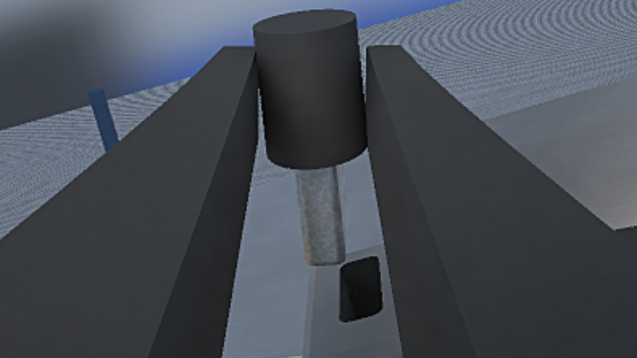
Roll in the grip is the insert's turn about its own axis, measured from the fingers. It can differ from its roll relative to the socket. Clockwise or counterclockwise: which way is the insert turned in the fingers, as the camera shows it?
clockwise
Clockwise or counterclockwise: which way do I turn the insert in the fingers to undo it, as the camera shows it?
counterclockwise
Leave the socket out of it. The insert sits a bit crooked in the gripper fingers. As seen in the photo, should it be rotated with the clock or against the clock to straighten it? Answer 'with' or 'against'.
against
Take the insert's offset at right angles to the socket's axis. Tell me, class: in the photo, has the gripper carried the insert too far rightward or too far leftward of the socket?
It has carried it too far leftward.
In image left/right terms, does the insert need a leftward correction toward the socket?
No
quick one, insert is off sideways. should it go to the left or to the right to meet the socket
to the right
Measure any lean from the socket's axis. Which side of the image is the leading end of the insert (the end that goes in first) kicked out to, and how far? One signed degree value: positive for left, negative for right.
11°
